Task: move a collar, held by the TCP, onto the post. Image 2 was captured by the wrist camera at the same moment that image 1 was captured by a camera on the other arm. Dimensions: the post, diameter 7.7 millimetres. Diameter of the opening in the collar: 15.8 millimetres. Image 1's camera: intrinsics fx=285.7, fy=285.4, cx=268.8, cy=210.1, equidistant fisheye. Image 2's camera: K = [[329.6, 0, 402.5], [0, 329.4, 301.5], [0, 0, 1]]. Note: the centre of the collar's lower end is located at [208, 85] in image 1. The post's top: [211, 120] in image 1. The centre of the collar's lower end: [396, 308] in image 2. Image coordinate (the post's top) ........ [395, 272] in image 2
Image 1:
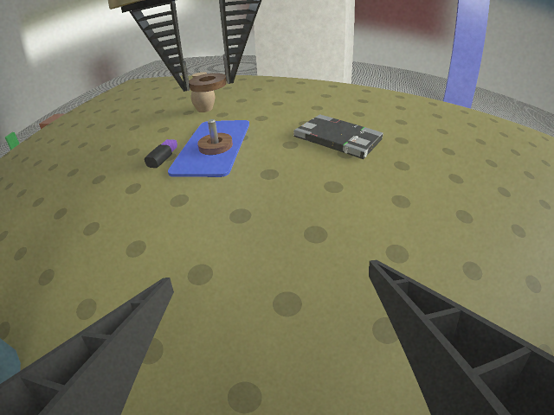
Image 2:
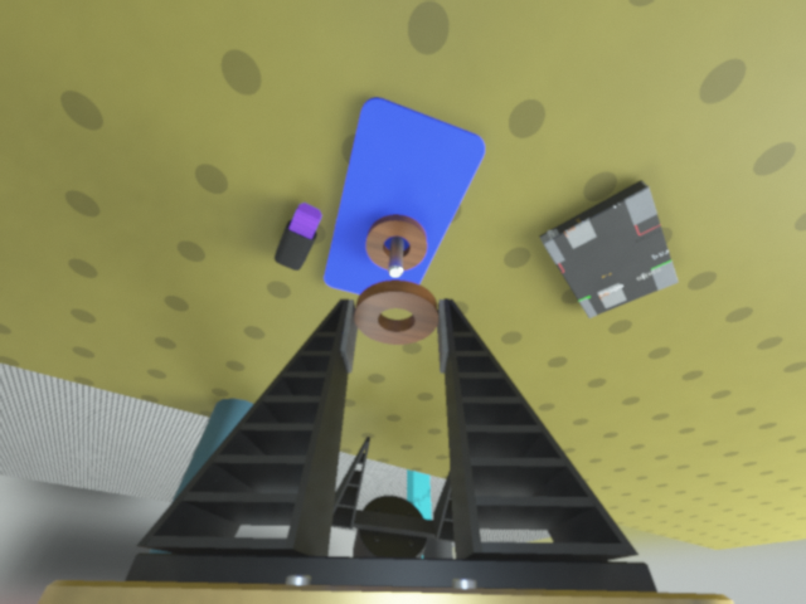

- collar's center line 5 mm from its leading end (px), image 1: [207, 80]
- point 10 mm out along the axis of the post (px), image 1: [209, 110]
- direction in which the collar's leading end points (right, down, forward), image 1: [0.04, 0.71, 0.70]
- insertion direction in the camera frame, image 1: [0.05, 0.75, 0.66]
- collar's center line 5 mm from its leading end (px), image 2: [396, 317]
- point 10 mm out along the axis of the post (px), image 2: [394, 285]
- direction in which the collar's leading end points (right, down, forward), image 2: [0.02, -0.74, 0.67]
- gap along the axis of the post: 33.3 mm
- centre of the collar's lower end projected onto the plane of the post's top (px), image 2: [398, 260]
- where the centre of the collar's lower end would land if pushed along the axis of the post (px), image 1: [212, 117]

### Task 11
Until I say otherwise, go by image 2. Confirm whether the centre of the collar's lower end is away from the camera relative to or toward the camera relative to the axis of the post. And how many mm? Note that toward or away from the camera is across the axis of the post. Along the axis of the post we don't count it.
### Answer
toward, 7.9 mm

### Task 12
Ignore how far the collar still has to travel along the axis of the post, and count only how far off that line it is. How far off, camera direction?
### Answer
7.9 mm too close to the camera.

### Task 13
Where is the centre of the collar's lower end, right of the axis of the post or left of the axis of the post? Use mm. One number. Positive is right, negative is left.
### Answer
1.5

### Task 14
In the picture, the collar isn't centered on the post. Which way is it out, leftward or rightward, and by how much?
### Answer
Rightward, 1.5 mm

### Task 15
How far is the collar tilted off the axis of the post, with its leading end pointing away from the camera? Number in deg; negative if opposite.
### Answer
-3

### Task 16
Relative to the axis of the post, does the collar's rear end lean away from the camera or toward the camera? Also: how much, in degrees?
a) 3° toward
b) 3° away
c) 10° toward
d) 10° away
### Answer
b

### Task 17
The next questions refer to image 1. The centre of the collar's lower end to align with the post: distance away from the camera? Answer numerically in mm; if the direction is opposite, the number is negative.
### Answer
-7.8
